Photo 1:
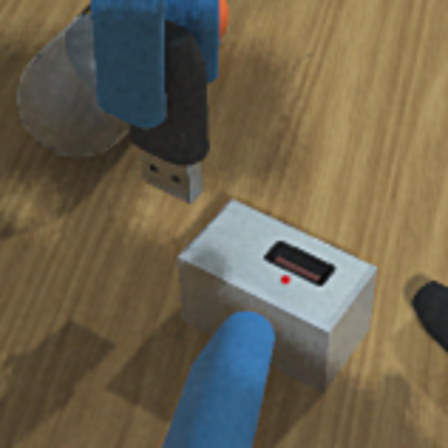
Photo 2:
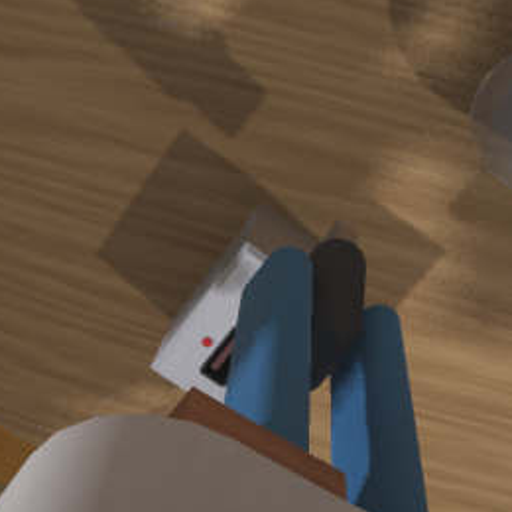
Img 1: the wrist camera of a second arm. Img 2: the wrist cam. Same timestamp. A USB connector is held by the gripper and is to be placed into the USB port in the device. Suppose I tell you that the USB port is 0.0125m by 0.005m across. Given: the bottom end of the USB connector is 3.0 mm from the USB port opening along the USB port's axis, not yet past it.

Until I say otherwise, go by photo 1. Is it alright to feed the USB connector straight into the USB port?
No. Move the USB connector 25.0 mm right and 18.5 mm towards the camera. Then slide it straight in.
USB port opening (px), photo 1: (299, 263)
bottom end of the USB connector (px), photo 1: (173, 187)
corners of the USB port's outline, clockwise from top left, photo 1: (279, 242), (333, 268), (320, 284), (266, 258)
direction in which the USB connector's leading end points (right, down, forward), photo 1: [-0.08, 0.66, 0.74]
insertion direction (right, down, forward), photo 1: [-0.08, 0.66, 0.74]
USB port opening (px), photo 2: (229, 356)
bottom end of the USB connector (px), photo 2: (328, 250)
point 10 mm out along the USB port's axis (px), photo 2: (221, 383)
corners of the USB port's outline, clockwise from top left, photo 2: (237, 327), (258, 342), (223, 384), (202, 370)
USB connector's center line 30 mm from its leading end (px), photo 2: (316, 330)
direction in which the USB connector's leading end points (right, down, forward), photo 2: [0.07, -0.28, 0.96]
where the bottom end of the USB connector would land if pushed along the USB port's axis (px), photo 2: (329, 243)
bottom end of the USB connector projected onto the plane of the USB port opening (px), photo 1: (173, 197)
